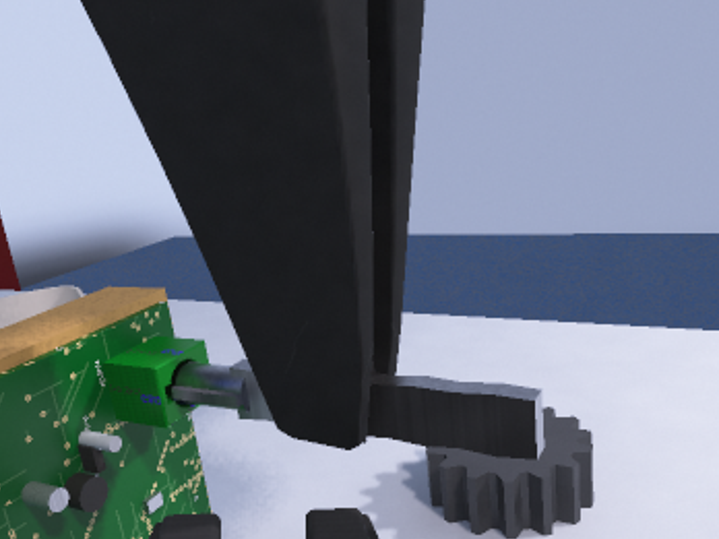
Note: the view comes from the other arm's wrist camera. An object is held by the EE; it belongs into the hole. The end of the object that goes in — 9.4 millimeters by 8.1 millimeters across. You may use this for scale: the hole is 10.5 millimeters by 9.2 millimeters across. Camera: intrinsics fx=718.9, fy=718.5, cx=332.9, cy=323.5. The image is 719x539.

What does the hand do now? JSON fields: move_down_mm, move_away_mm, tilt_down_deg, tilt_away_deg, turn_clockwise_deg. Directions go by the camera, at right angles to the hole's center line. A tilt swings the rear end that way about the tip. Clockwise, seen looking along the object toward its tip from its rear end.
{"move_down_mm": 0.2, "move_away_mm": -0.2, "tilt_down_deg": 0, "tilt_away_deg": 0, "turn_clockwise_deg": 0}
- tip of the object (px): (189, 382)
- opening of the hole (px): (187, 383)
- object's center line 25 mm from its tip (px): (295, 395)
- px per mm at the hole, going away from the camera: 3.4
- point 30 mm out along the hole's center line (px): (317, 399)
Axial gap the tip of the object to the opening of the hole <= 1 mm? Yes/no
yes
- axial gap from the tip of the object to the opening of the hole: 0.2 mm
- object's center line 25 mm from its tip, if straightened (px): (295, 395)
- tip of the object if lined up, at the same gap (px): (188, 383)
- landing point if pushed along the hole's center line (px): (188, 382)
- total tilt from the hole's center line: 0°
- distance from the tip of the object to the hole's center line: 0.3 mm
